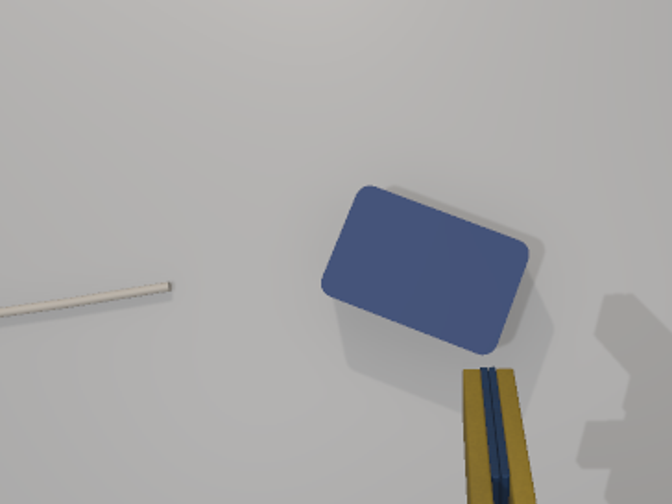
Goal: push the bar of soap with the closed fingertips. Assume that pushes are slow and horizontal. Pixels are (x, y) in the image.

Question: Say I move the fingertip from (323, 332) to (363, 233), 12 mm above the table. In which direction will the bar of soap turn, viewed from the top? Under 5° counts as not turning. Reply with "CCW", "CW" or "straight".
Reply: CW
